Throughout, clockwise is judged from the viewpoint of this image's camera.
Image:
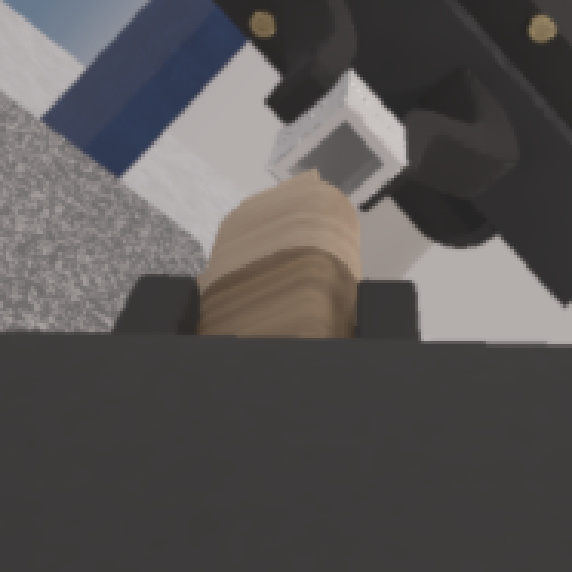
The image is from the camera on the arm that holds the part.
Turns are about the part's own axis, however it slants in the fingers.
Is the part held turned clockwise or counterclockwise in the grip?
Counterclockwise
